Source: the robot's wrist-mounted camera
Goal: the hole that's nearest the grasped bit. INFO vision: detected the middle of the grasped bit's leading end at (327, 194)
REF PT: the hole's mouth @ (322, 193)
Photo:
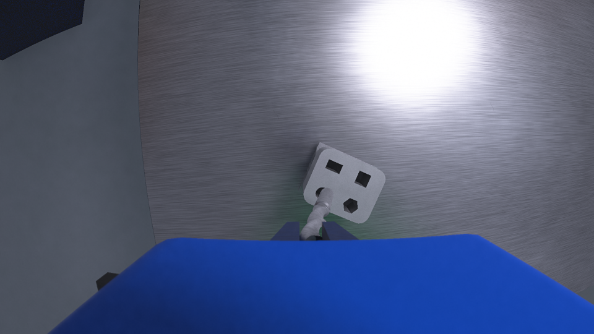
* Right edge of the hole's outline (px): (328, 193)
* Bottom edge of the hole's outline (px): (321, 200)
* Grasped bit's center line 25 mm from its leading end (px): (324, 200)
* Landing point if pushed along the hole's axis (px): (324, 188)
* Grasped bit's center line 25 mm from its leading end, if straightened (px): (330, 201)

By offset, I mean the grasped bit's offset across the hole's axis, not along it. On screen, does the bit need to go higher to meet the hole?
No

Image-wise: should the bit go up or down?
Down

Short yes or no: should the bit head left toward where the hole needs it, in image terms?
Yes

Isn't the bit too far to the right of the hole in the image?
Yes
